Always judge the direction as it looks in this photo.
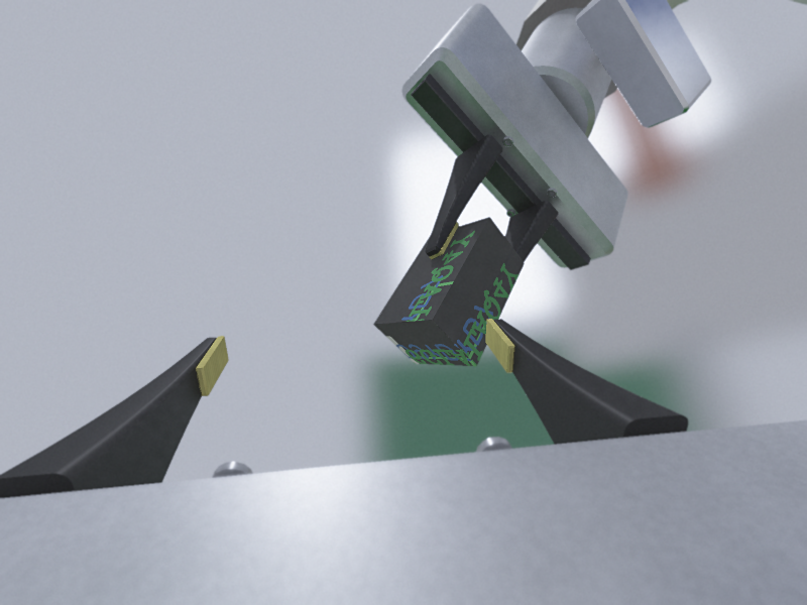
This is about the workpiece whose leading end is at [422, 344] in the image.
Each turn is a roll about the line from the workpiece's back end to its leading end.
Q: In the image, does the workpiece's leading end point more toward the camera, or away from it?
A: Toward

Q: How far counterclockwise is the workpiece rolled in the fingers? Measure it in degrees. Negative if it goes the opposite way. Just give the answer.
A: -8

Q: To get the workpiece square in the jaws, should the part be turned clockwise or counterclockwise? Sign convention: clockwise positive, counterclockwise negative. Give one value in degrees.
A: -8
